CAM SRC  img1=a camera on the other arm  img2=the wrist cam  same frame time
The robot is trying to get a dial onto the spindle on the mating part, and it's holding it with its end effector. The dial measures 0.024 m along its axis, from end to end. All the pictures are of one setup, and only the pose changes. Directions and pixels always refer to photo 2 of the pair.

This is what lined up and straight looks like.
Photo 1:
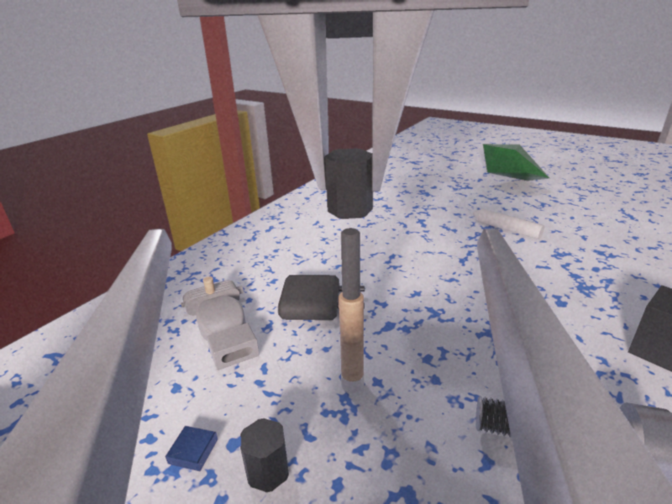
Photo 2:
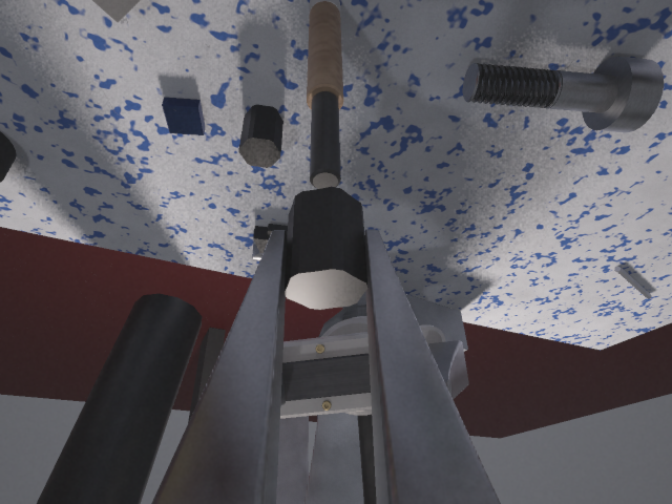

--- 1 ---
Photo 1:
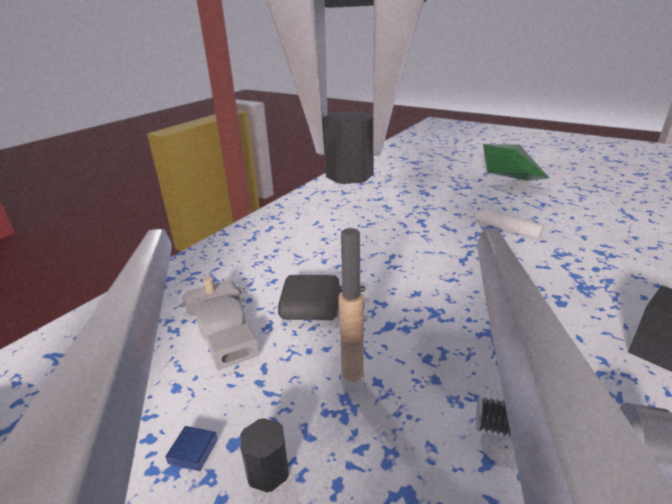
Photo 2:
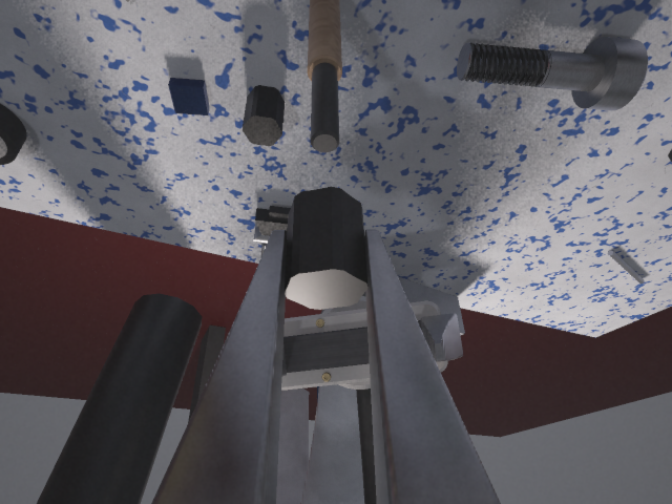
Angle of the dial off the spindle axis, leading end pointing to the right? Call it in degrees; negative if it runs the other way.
0
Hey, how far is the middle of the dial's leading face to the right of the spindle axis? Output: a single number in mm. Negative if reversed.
0.0

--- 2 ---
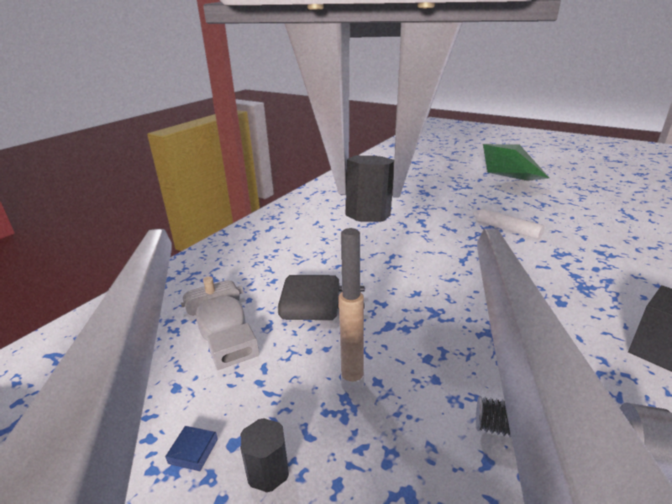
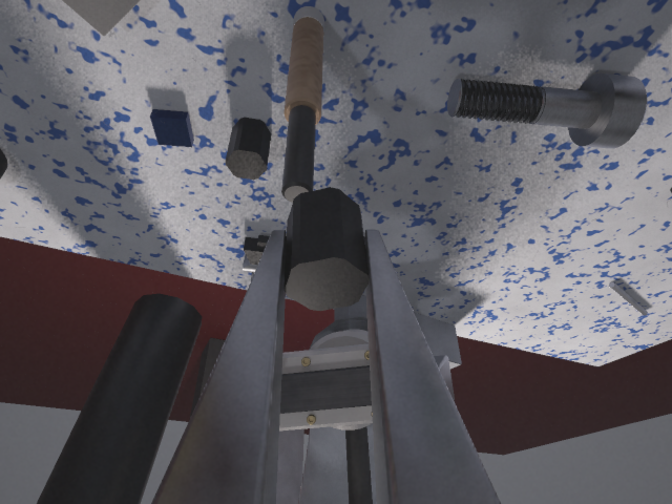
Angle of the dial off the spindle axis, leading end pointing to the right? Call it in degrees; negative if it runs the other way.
-2
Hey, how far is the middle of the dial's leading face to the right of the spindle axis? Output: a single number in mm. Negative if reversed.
7.4

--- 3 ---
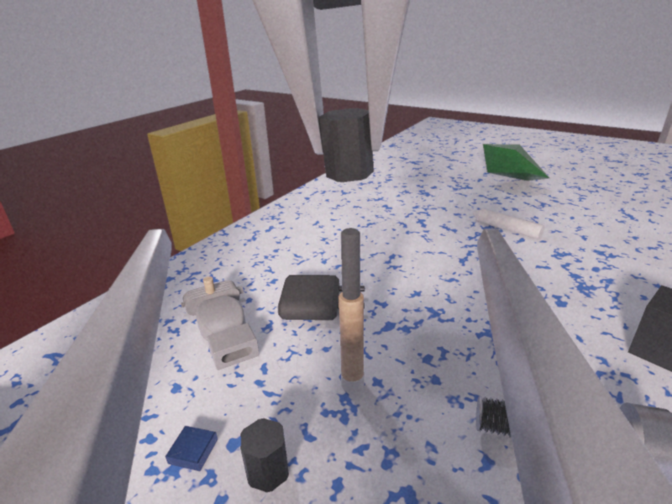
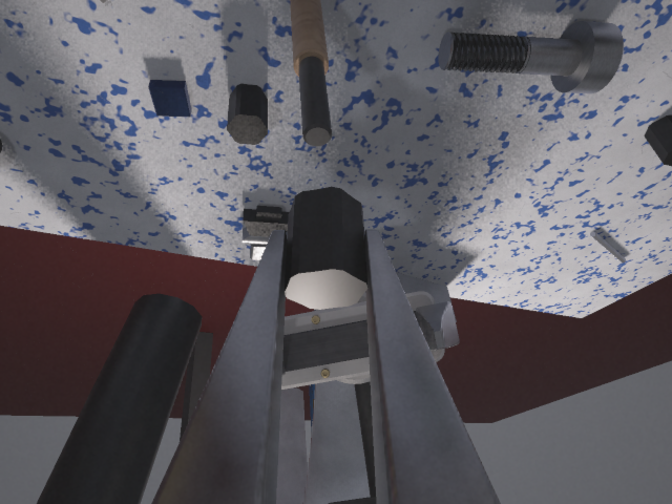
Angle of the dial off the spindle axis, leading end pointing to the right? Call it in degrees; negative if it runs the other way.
4
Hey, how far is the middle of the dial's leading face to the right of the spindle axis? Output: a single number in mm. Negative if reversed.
0.3

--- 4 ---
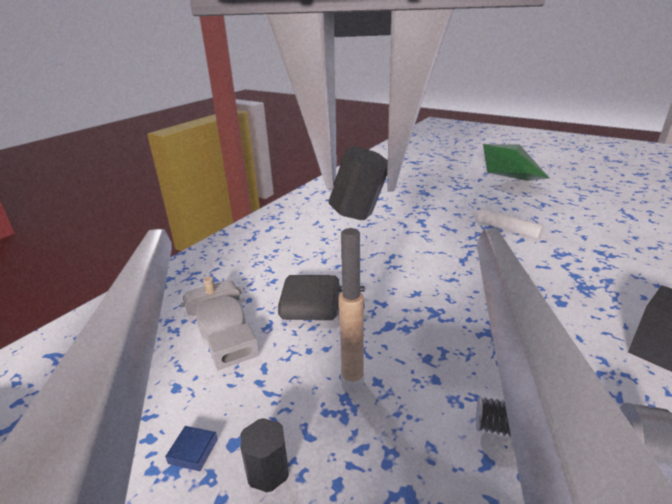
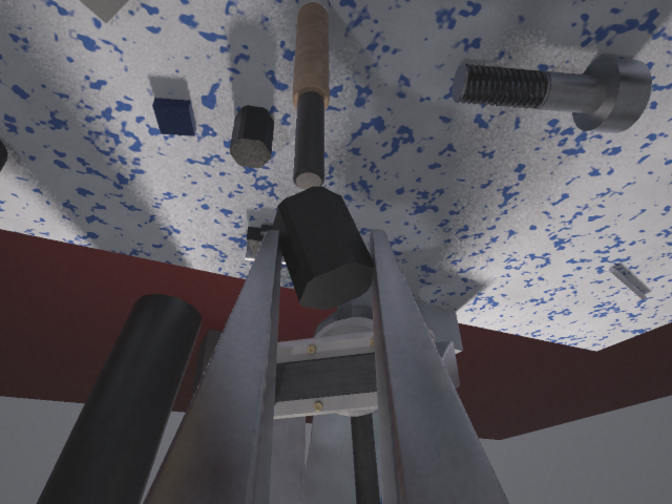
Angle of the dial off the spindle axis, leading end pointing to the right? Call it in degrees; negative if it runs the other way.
-19
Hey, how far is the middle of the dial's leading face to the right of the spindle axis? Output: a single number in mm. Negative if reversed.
0.0
